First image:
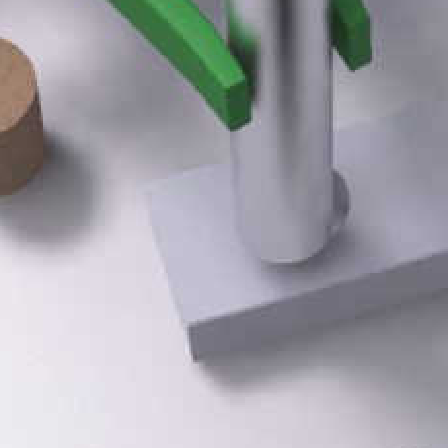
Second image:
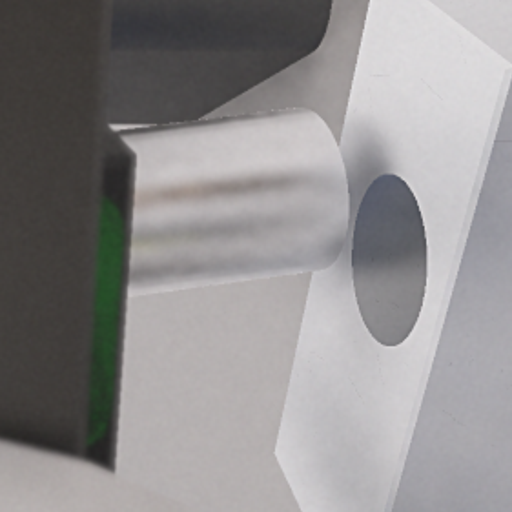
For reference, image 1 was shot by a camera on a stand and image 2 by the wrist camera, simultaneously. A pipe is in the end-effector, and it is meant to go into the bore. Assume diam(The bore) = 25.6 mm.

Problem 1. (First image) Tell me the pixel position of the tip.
[283, 222]
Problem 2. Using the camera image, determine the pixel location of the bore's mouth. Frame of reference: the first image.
[300, 201]
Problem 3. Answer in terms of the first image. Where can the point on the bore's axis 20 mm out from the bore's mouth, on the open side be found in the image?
[297, 164]
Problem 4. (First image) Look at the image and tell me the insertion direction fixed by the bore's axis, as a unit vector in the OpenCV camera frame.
[-0.02, 0.48, 0.88]
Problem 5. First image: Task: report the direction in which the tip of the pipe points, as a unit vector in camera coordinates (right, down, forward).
[-0.03, 0.62, 0.79]
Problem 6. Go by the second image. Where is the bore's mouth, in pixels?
[387, 260]
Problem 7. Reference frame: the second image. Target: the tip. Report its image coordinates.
[306, 189]
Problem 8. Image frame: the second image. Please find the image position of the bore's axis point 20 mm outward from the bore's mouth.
[251, 260]
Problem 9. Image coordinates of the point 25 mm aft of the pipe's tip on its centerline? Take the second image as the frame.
[148, 210]
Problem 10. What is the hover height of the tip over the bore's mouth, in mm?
10.0 mm
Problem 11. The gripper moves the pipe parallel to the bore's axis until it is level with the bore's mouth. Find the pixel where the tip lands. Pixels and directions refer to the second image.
[372, 189]
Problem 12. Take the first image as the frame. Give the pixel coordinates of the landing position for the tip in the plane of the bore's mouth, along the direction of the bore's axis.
[285, 240]
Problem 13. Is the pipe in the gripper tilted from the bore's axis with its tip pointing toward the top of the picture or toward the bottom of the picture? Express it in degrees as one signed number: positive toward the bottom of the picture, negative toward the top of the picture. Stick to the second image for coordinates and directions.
-7
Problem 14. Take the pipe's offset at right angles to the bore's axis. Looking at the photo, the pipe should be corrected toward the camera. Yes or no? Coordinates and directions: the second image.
Yes
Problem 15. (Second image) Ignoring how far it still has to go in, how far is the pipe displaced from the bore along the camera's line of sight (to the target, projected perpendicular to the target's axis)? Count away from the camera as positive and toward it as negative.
+5.1 mm
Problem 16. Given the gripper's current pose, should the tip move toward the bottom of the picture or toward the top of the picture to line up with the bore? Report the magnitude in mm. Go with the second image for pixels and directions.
down, 10.6 mm
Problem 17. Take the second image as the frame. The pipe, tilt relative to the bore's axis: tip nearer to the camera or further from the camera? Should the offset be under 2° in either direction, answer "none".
further
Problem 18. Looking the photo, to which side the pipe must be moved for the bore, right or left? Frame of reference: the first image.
Right
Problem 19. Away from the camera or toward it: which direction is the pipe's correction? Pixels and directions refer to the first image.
Away from the camera.
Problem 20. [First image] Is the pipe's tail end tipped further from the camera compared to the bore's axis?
yes
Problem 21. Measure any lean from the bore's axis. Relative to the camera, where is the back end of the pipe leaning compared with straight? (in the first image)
Away from the camera
